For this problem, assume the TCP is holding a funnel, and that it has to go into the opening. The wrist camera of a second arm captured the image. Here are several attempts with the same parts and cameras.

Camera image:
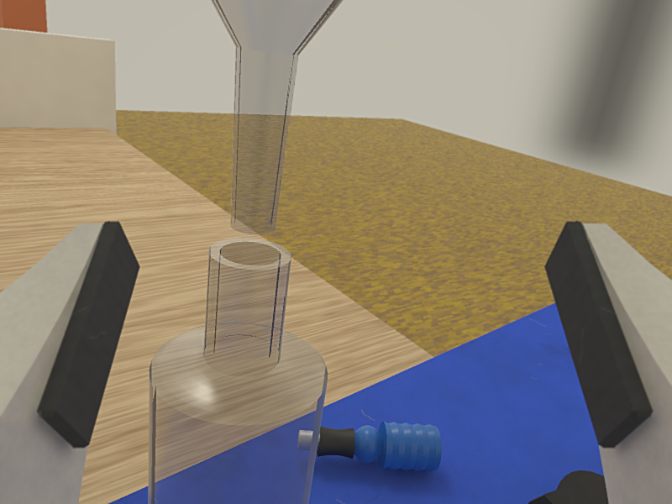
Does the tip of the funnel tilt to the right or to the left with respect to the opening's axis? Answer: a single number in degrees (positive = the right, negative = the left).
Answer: 0
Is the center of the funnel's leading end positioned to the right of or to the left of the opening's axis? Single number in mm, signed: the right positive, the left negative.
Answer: 0.0
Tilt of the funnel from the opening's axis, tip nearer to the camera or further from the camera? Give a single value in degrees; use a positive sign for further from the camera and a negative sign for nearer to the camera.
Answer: 0
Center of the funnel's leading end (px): (252, 226)

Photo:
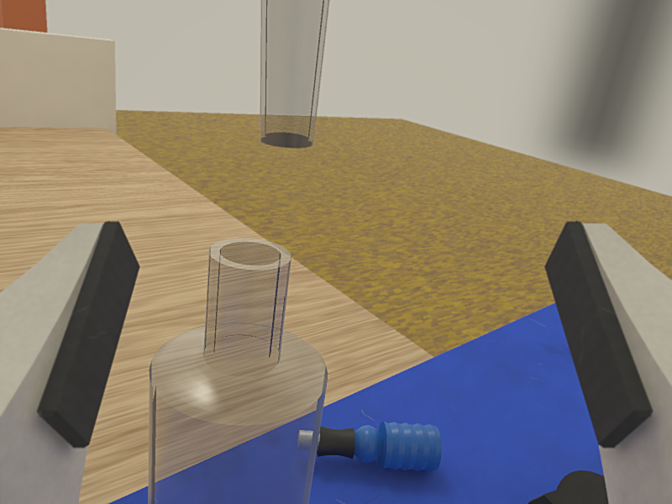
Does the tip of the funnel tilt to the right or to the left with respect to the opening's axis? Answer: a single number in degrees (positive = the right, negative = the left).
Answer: 2
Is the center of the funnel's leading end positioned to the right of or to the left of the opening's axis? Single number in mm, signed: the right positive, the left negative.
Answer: 4.7
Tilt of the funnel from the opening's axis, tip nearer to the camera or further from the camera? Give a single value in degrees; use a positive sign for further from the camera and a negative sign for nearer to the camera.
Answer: 1
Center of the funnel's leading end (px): (286, 141)

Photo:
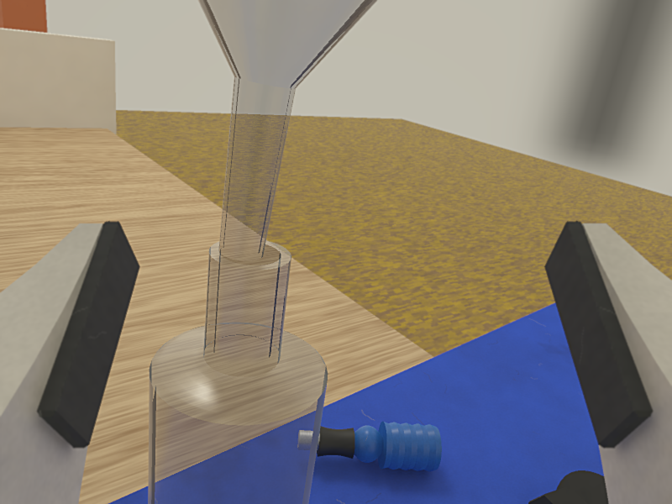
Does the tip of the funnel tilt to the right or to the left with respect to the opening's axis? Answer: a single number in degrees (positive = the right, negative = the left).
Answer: -3
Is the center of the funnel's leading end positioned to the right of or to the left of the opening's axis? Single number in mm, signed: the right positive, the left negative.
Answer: -1.9
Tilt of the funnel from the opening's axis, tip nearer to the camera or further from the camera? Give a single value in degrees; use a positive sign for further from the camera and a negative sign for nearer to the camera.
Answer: -1
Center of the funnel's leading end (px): (241, 252)

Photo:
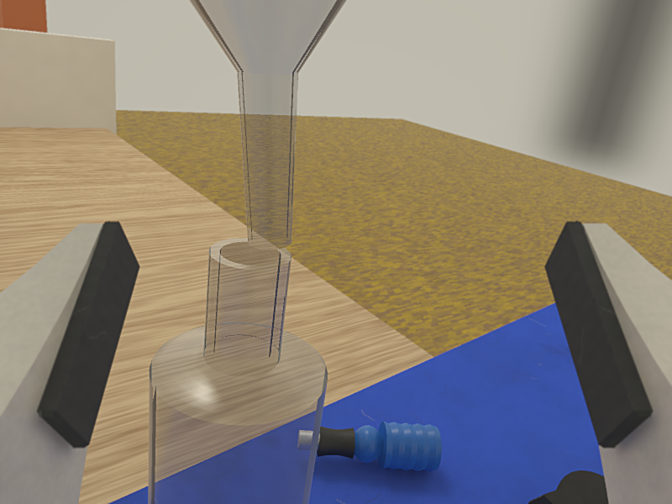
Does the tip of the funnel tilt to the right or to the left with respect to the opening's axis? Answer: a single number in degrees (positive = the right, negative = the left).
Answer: 6
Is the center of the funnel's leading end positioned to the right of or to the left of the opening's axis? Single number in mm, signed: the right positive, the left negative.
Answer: 3.7
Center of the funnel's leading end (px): (269, 241)

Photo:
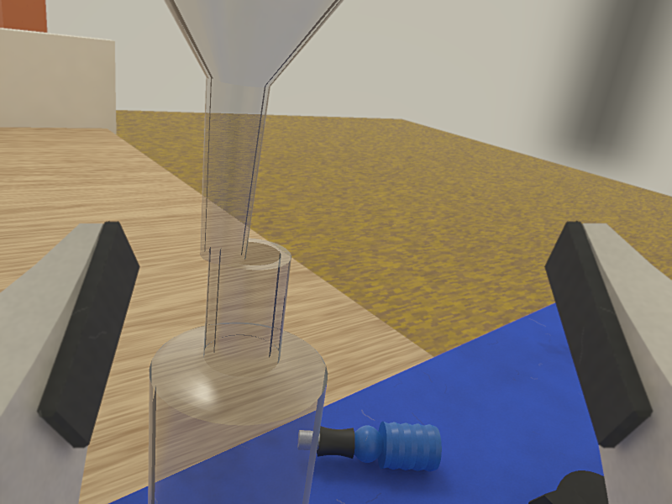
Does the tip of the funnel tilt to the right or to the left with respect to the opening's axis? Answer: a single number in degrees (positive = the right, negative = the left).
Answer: -1
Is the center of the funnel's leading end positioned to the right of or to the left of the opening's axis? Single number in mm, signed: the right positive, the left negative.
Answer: -5.4
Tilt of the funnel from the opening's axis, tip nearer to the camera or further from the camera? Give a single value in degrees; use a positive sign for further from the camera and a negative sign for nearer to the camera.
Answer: 1
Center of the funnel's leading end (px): (223, 255)

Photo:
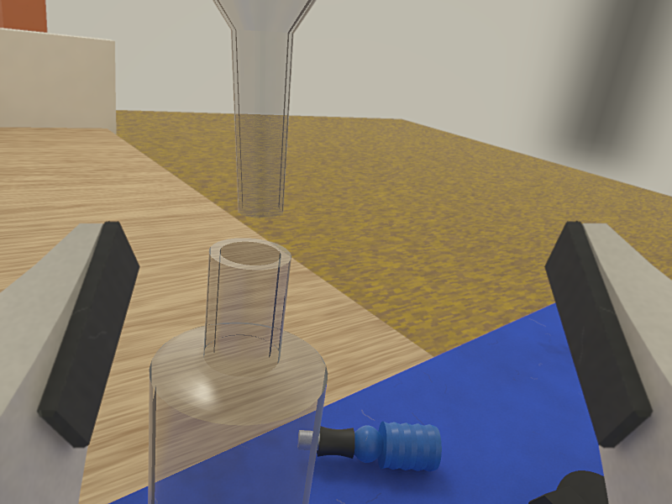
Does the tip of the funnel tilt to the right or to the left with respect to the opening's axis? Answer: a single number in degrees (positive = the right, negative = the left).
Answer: 4
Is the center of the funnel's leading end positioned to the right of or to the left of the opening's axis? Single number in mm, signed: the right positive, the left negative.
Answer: 1.3
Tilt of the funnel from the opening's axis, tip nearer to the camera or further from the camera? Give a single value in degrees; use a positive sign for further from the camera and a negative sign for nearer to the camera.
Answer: -2
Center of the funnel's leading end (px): (260, 211)

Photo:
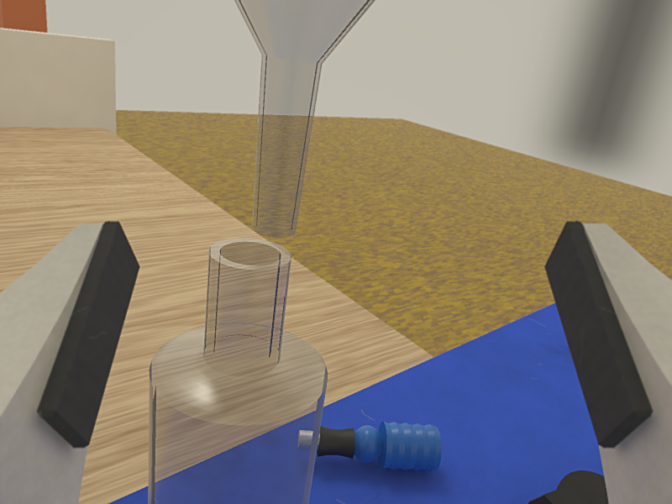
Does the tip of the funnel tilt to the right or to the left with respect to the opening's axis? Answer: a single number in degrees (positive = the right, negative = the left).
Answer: 0
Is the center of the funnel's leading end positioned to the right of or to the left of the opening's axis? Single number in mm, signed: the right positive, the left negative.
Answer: 4.3
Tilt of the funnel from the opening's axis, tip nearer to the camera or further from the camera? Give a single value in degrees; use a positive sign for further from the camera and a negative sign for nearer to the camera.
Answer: 0
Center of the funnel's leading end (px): (273, 229)

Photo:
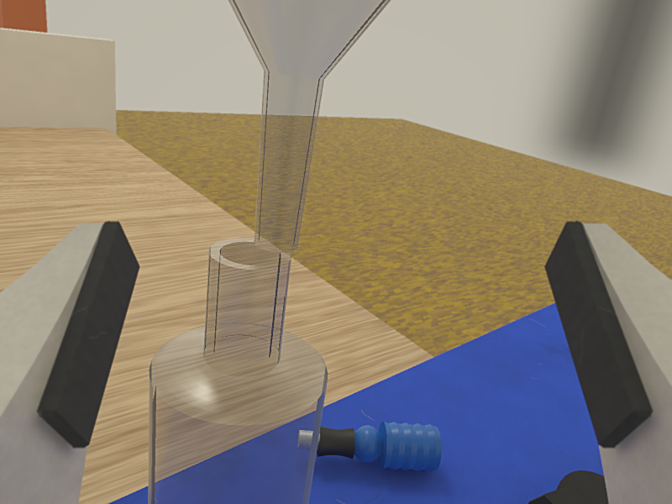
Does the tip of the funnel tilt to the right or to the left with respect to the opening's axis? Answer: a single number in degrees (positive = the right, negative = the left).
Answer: 0
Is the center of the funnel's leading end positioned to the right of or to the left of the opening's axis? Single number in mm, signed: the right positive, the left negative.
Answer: 5.0
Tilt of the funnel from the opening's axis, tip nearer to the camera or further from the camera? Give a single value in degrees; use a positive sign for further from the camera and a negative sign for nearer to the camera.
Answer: -2
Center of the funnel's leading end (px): (276, 244)
